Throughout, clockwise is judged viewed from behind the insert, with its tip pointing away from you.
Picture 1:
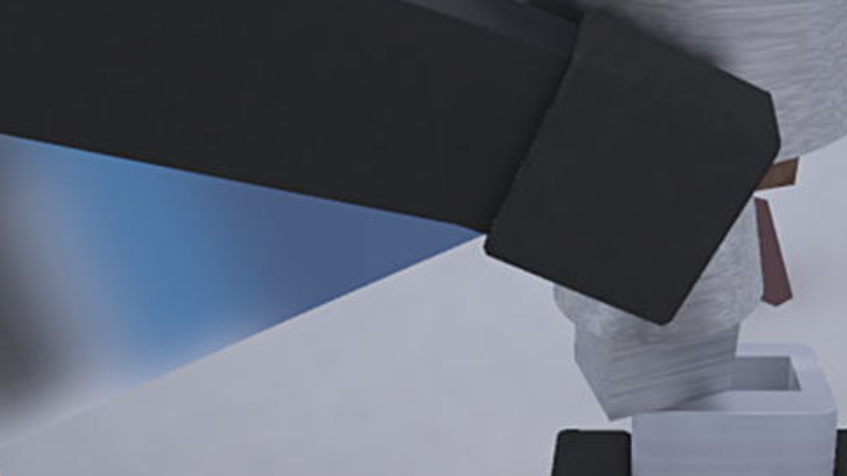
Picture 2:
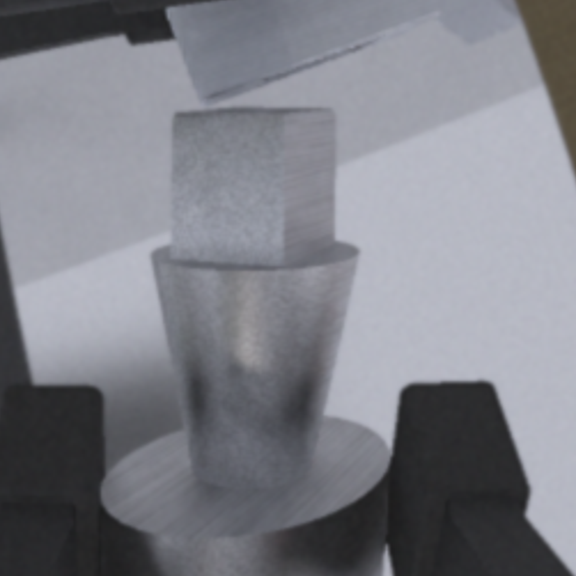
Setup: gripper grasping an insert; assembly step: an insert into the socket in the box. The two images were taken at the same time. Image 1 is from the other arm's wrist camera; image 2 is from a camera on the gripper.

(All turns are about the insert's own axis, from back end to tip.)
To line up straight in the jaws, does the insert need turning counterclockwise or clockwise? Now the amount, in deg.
25° clockwise
